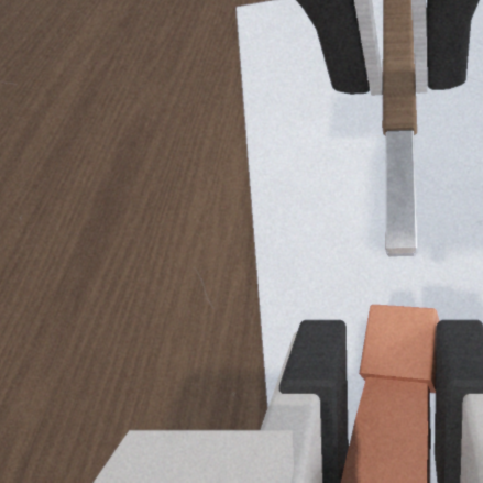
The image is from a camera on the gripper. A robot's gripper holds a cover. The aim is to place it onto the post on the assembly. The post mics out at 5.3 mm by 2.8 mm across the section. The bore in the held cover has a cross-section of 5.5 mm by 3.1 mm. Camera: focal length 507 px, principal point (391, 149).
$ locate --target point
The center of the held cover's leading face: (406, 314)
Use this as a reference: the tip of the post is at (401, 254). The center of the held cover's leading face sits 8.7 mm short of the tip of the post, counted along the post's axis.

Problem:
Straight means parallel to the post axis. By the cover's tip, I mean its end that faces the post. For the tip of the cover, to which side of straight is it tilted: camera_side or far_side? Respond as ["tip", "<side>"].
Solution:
["tip", "far_side"]
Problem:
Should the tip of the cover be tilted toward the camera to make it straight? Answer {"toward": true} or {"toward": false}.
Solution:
{"toward": true}
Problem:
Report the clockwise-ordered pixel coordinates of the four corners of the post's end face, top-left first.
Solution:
(387, 253), (415, 252), (415, 256), (388, 257)
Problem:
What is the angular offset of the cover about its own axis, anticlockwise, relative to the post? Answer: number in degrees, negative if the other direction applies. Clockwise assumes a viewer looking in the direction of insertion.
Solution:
5.8
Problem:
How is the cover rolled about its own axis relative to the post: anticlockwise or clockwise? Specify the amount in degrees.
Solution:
5.8 degrees anticlockwise
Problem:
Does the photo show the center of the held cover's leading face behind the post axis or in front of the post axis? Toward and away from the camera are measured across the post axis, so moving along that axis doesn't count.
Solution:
behind
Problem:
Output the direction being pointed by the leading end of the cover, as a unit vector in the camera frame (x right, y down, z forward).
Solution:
[0.13, -0.79, 0.60]
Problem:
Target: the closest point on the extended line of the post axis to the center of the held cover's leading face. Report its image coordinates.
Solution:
(402, 308)
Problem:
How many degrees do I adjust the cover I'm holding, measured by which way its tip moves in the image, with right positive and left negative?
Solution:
-7.6°
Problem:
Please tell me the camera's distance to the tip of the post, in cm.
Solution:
8.5 cm
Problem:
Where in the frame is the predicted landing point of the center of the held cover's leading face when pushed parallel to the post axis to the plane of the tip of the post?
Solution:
(405, 262)
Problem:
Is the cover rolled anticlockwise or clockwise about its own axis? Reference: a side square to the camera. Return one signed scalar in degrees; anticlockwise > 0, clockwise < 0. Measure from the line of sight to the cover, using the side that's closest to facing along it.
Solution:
10.6
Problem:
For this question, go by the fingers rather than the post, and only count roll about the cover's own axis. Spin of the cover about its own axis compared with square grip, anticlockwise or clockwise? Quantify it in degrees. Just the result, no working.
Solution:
9.7 degrees anticlockwise
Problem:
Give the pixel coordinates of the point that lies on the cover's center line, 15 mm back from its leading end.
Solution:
(394, 418)
